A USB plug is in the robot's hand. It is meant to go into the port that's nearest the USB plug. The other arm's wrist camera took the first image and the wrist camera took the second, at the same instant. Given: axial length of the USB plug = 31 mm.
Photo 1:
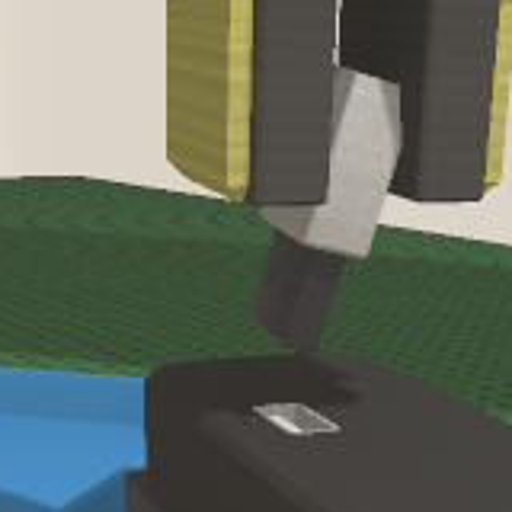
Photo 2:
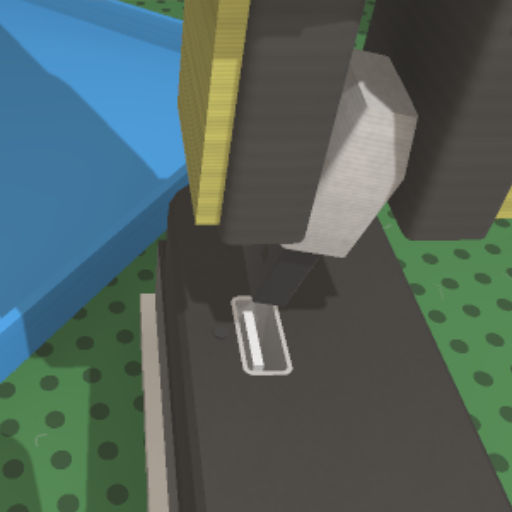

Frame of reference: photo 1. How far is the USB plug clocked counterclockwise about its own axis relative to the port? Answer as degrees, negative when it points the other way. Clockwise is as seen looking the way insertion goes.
1
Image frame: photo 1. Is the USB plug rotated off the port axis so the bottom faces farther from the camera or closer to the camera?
Farther
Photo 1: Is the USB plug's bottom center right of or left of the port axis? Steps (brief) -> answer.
Bottom at [282, 334], port at [295, 418]
Gap along the axis ≈ 9.6 mm
Pushed straight in, it lands at [281, 413]
Its miss has a component of 13.8 px left
Scale that way ≈ 8.31 px/mm
Offset = 13.8 / 8.31 = 1.7 mm
Answer: Left
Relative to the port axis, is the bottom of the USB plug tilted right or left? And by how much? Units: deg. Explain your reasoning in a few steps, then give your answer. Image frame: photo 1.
Bottom at [282, 334]
30 mm back along its center line: [357, 83]
If it were straight, that would be at [284, 71]
The difference has a component of 72.8 px right
At about 8.89 px/mm, that's 72.8 / 8.89 = 8.2 mm
Its tail end leans asin(8.2 / 30) = 16° that way, so its bottom points left
Answer: 16 degrees left
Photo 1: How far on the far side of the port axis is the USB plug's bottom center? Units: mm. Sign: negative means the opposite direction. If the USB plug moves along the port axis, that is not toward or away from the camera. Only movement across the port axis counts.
2.4
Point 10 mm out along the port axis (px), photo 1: [296, 335]
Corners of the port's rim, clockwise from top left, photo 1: [256, 407], [296, 404], [336, 429], [293, 432]
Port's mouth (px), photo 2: [260, 333]
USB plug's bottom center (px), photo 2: [260, 268]
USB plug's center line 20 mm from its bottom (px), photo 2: [329, 159]
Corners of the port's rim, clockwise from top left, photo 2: [234, 299], [271, 299], [288, 371], [248, 371]
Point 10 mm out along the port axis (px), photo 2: [270, 281]
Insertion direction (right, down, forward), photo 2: [-0.02, 0.78, 0.63]
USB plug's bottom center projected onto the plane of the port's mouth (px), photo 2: [252, 317]
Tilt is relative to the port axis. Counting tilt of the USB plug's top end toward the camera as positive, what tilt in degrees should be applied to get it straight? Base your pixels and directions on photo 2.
-3°
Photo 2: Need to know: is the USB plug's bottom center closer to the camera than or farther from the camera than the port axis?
Farther
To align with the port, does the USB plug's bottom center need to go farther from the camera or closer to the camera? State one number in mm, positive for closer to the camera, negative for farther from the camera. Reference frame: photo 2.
2.6
